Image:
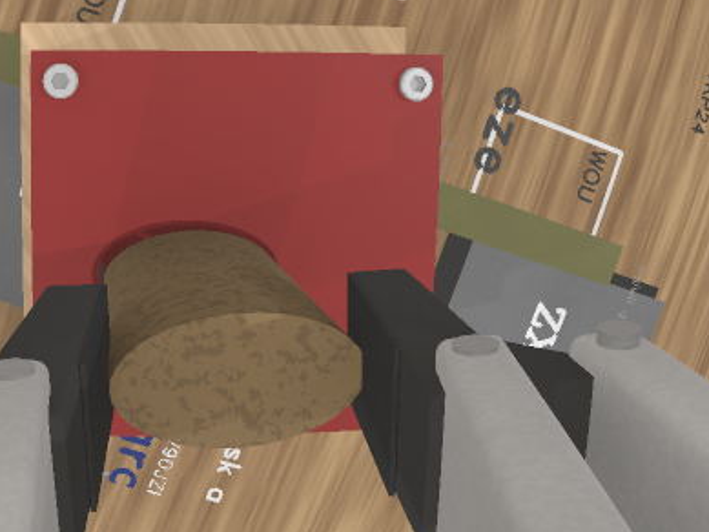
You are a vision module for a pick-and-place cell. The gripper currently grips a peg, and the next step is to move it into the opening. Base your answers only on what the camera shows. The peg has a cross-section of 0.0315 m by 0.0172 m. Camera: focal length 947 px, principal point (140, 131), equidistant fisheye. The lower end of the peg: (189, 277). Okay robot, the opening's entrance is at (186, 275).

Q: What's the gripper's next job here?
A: Roll the peg 3.4° clockwise, as seen from its back end. Then push it straight in.
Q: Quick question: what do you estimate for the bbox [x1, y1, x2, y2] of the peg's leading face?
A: [104, 230, 272, 322]
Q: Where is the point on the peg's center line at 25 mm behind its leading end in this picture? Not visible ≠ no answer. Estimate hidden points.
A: (205, 310)
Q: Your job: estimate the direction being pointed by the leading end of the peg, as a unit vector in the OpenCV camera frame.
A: [-0.05, -0.06, 1.00]
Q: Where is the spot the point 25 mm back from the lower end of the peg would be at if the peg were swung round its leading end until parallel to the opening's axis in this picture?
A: (201, 314)
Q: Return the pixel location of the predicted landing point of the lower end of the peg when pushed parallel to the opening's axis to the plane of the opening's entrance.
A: (188, 275)
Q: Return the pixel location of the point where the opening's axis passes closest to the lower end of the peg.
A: (186, 277)
